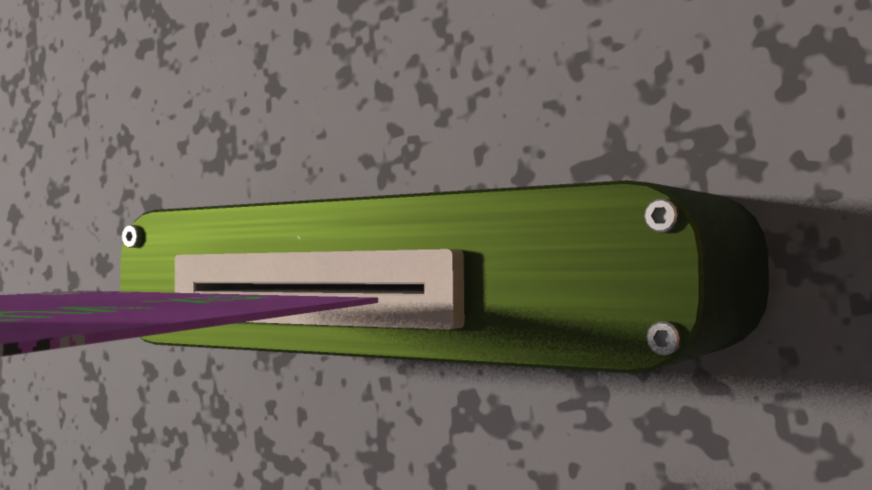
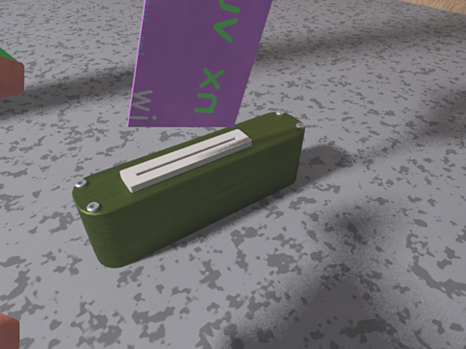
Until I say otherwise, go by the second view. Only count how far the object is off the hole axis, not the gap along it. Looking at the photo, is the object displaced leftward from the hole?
Yes
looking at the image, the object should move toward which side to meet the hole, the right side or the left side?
the right side
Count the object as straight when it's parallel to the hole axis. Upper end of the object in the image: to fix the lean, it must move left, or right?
left
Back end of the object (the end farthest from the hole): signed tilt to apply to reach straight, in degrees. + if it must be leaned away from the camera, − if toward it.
-8°
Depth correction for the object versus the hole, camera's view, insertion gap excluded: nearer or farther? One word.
farther
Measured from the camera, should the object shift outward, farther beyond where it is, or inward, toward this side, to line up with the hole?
Outward
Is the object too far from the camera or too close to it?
Too close to the camera, by 1.4 mm.
